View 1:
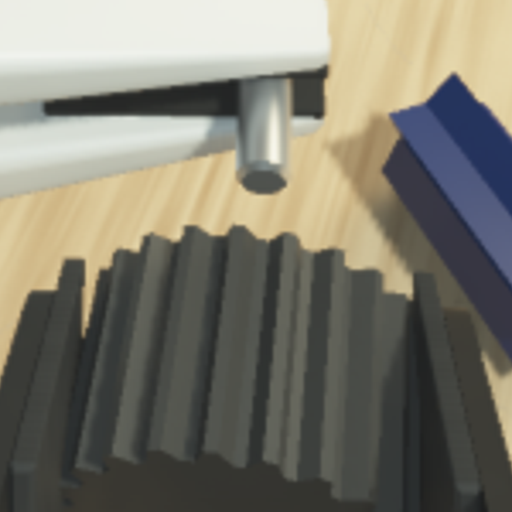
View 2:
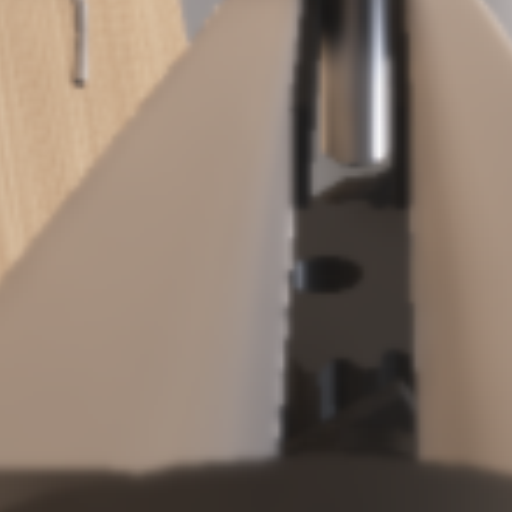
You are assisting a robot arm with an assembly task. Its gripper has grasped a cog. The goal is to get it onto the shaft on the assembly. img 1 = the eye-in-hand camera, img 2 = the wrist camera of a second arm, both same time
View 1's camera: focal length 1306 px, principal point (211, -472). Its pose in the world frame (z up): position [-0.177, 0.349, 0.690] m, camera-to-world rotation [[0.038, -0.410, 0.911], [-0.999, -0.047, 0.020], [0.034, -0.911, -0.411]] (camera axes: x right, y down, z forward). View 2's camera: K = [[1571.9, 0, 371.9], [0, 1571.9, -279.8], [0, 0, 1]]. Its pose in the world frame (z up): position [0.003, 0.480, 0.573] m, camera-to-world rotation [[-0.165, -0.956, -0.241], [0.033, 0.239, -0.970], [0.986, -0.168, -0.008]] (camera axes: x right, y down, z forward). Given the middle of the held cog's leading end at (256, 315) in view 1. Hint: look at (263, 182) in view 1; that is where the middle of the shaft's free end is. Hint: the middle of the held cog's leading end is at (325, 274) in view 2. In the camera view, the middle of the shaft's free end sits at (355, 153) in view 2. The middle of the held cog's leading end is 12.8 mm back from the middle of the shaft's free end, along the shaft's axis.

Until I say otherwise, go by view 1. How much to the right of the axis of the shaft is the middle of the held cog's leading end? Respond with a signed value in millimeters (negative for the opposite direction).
-0.6
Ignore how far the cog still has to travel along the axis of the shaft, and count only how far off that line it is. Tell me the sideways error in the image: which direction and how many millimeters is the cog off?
Left, 0.6 mm
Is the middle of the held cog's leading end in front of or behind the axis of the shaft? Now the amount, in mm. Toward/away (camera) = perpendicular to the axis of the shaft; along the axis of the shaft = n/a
2.9 mm behind
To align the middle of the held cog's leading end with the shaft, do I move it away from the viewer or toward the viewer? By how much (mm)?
2.9 mm toward
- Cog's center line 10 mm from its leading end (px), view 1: (244, 420)
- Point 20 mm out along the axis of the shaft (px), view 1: (261, 377)
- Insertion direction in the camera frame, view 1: [0.04, -0.55, 0.83]
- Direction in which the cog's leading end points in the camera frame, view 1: [0.14, -0.54, 0.83]
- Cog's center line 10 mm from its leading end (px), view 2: (326, 369)
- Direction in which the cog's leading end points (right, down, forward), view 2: [-0.01, -0.99, -0.14]
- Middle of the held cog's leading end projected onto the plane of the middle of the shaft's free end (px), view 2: (324, 156)
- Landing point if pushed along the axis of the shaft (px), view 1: (257, 196)
